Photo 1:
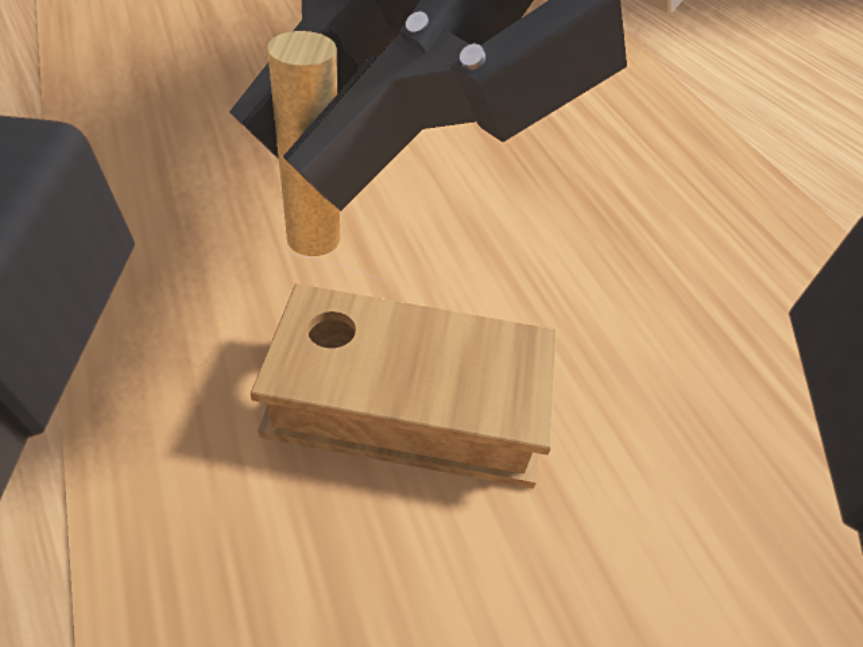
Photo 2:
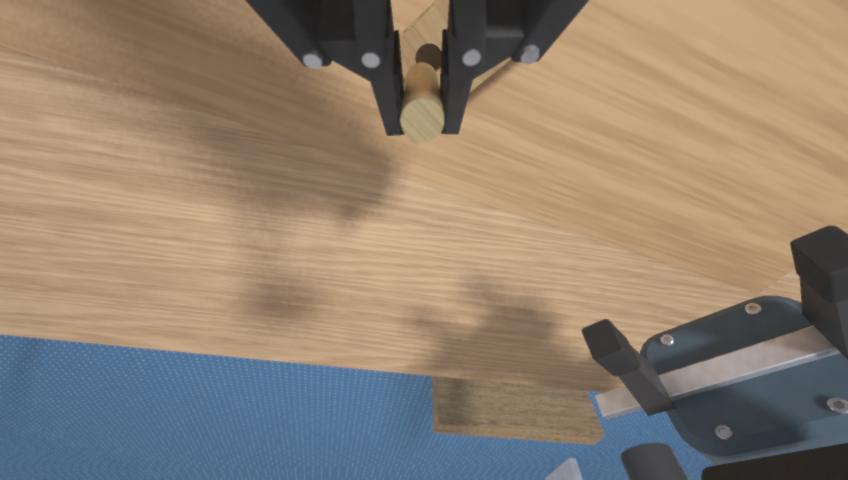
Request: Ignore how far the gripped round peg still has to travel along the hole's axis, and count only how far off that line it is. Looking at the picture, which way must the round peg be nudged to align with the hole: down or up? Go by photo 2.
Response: Up

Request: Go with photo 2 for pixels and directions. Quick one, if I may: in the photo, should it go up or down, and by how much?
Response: Up, 2 mm

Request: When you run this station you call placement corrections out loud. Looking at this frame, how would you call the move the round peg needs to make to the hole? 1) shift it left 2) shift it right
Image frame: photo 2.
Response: 2

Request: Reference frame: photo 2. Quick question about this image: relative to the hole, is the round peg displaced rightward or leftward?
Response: It's displaced leftward.

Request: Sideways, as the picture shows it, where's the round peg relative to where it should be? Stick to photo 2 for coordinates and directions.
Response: Too far left
